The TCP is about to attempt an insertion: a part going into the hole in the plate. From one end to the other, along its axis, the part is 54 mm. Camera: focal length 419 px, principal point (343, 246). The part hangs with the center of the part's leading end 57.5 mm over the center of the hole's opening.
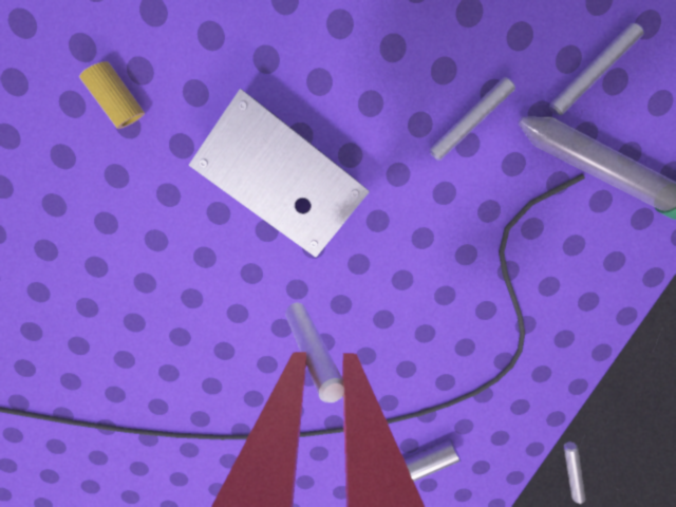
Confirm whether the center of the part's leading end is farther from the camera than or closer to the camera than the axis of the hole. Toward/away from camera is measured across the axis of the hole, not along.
Farther
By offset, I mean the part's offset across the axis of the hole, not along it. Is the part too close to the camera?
No.
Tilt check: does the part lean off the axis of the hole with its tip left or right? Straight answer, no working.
Left
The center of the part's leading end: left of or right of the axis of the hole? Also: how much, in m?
Right, 0.0072 m
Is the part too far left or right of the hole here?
right
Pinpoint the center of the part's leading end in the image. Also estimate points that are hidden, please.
(295, 311)
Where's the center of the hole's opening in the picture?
(302, 205)
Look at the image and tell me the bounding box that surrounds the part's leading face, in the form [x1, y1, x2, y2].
[287, 304, 303, 318]
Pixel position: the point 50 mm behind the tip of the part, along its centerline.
(329, 384)
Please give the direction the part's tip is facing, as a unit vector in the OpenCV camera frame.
[-0.32, -0.32, 0.89]
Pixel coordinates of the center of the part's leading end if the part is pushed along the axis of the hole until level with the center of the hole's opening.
(304, 261)
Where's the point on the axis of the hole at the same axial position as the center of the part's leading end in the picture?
(292, 240)
